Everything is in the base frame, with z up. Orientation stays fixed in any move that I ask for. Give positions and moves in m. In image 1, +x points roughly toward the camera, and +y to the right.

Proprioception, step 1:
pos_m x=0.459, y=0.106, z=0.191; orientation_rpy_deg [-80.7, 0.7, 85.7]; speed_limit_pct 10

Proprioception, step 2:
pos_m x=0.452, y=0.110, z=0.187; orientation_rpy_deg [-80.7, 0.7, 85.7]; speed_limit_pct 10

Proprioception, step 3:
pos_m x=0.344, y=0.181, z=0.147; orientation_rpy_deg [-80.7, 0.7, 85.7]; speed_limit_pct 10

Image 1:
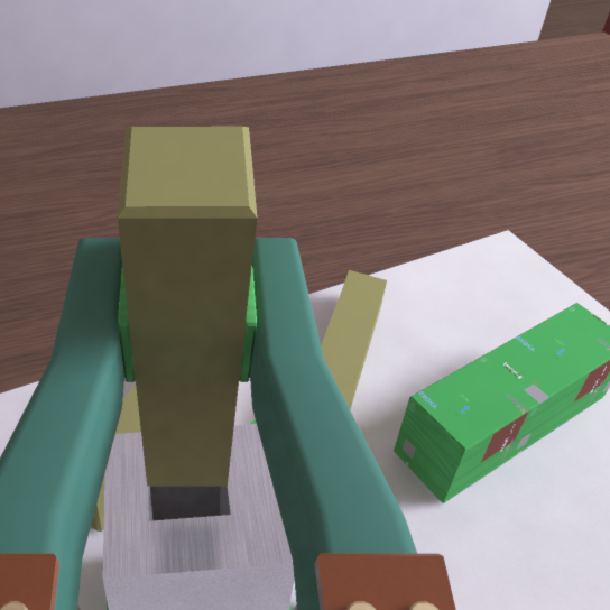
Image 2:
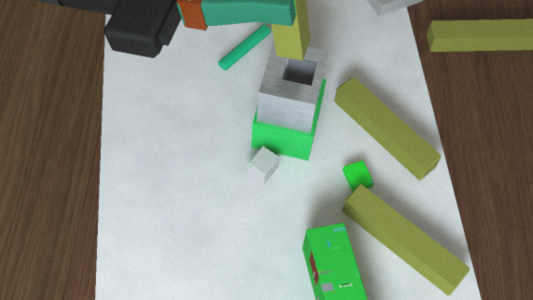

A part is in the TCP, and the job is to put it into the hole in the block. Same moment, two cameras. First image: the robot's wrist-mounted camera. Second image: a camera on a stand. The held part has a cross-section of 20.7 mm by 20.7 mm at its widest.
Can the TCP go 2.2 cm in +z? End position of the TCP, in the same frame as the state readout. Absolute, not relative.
x=0.344, y=0.181, z=0.169
